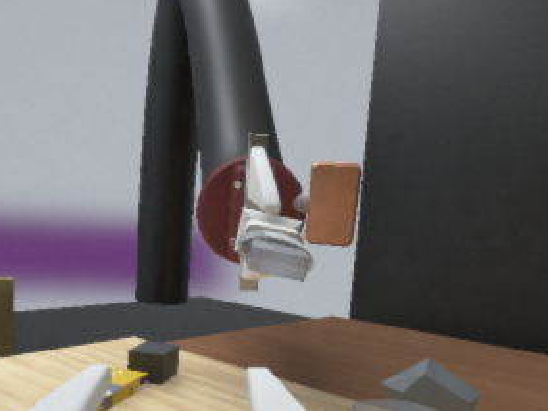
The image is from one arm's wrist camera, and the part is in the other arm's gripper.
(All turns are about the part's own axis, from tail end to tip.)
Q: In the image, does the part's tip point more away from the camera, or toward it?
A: Toward
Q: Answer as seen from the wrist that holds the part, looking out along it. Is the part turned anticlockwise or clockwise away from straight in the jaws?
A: Anticlockwise
